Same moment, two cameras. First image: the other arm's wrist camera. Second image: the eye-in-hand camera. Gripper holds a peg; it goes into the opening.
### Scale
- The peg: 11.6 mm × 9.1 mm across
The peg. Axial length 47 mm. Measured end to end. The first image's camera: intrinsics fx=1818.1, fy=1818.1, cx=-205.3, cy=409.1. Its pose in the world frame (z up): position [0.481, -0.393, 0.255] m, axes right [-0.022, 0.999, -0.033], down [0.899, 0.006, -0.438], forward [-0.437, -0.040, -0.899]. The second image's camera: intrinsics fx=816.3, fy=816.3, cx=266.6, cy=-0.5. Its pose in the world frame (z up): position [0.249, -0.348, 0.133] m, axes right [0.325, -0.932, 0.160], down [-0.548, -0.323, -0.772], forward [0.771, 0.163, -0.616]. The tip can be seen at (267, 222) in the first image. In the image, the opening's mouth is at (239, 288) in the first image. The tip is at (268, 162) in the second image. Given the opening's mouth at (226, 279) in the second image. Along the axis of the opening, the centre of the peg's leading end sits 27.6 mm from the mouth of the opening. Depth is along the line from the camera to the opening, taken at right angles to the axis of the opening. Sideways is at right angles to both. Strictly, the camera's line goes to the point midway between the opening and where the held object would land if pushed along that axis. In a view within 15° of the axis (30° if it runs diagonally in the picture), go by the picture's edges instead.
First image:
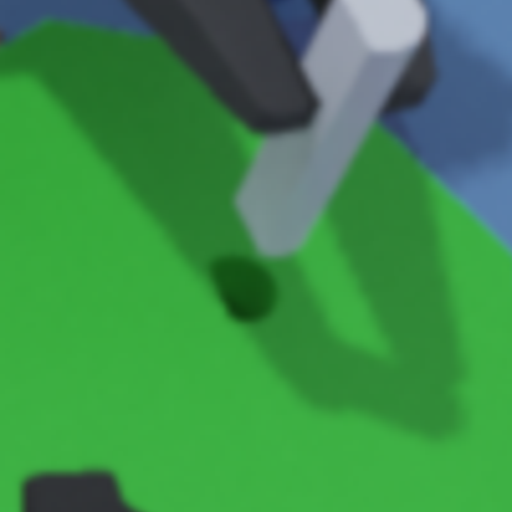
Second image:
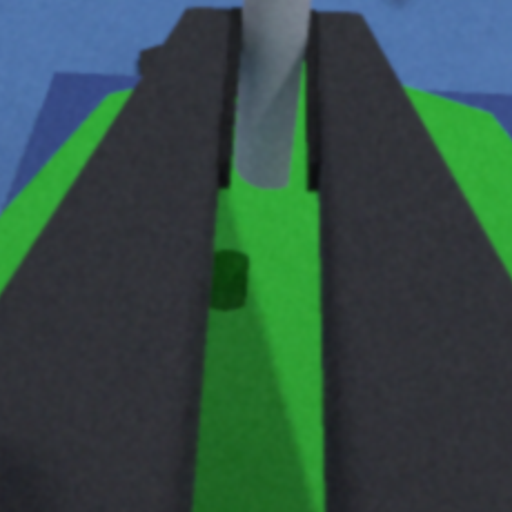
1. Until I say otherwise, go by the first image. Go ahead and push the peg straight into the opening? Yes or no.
No. Move the peg 1.4 mm right and 8.2 mm away from the camera. Then guide it straight in.
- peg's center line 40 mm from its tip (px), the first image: (360, 48)
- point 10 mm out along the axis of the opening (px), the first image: (260, 254)
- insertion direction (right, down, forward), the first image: [-0.10, 0.47, 0.88]
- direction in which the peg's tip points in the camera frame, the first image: [-0.06, 0.46, 0.89]
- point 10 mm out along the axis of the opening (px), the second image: (225, 246)
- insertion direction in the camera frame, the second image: [-0.02, 0.79, 0.62]
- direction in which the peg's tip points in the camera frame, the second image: [-0.06, 0.78, 0.62]
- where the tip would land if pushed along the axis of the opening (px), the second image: (265, 259)
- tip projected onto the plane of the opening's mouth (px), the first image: (210, 319)
